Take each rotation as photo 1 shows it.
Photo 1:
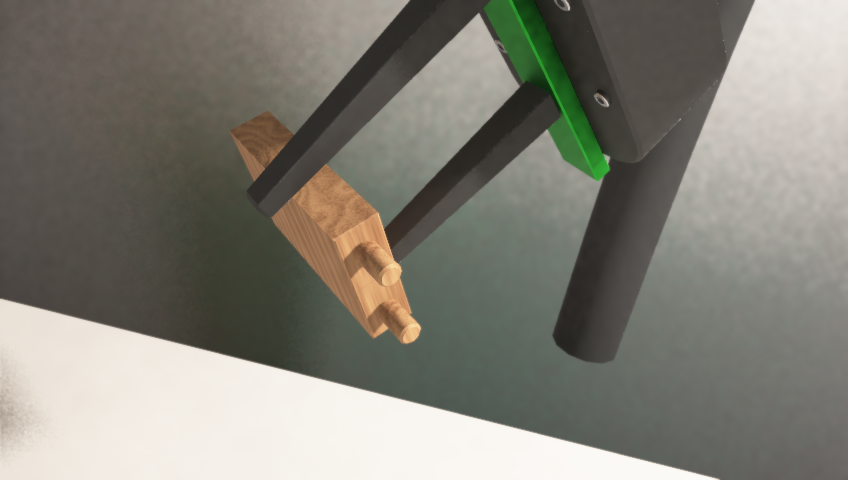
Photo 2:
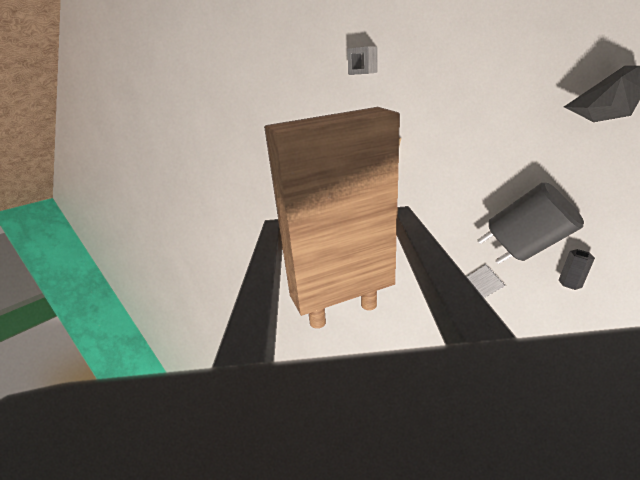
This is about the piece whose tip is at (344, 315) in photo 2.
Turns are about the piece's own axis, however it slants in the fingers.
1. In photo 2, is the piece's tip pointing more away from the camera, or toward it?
away

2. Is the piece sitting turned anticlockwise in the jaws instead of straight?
no

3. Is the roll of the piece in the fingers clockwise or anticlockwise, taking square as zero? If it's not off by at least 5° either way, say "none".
clockwise
